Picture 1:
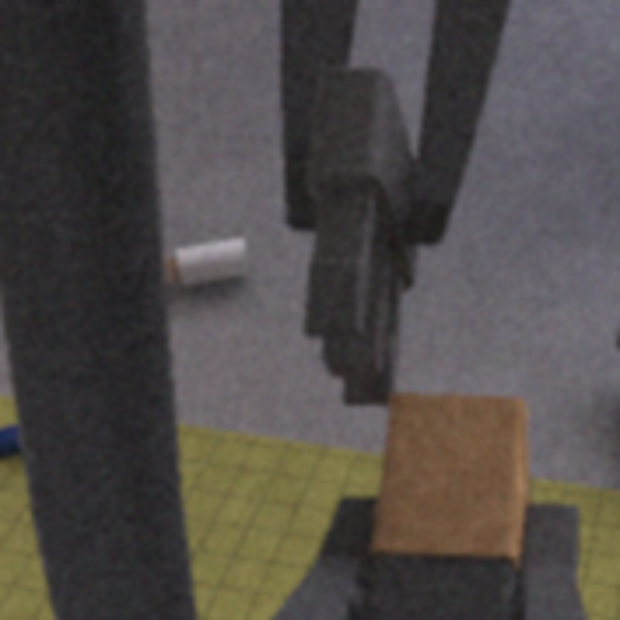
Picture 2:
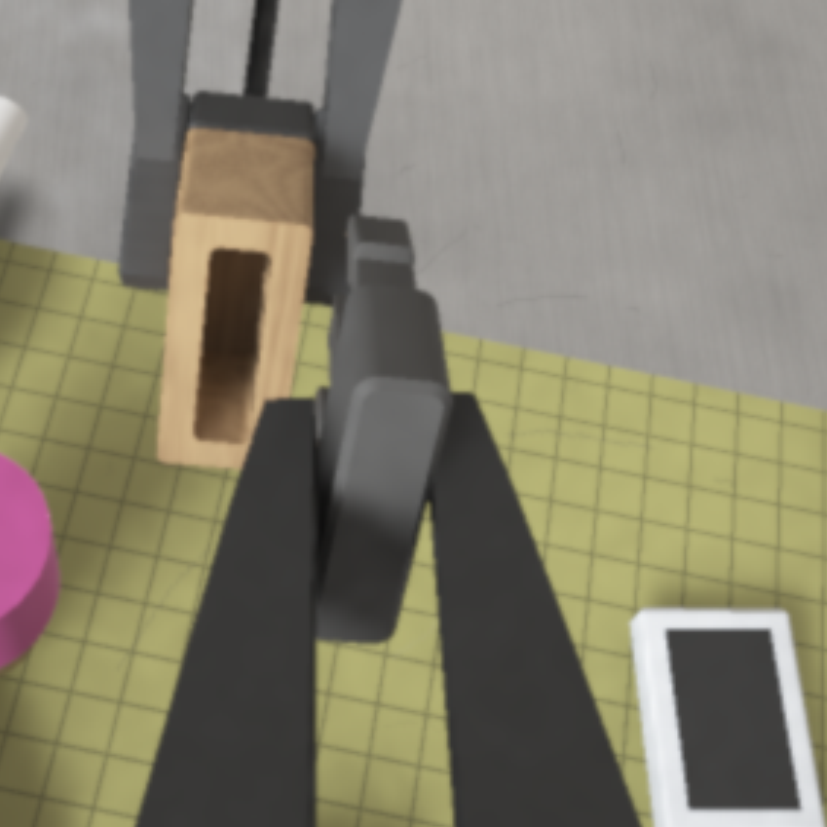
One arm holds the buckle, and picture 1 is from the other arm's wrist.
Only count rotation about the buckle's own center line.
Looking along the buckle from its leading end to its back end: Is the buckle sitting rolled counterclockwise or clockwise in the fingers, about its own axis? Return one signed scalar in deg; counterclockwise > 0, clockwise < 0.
11

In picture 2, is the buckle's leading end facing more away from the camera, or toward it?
Away

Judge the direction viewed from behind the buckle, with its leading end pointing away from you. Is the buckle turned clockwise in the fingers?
Yes
